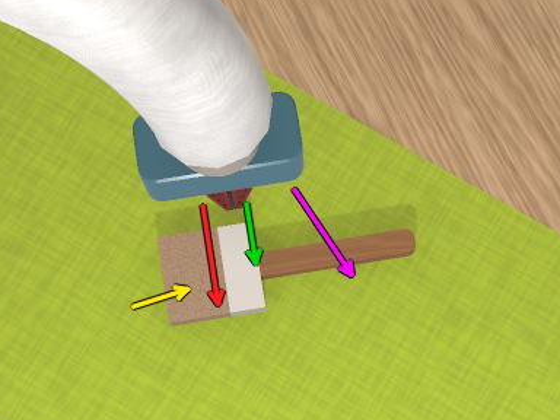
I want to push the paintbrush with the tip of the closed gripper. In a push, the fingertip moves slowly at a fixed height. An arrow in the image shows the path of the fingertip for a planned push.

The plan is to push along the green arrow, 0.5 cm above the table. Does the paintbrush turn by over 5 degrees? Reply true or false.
false
